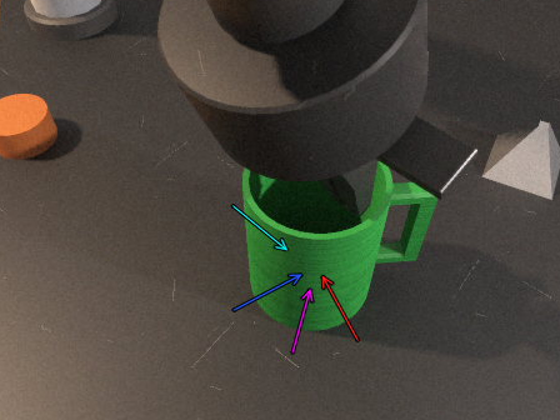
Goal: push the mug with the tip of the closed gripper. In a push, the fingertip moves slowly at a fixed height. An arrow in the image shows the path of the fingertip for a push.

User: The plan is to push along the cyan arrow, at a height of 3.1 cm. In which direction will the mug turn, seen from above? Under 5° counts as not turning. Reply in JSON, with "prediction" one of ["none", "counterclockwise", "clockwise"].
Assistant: {"prediction": "counterclockwise"}
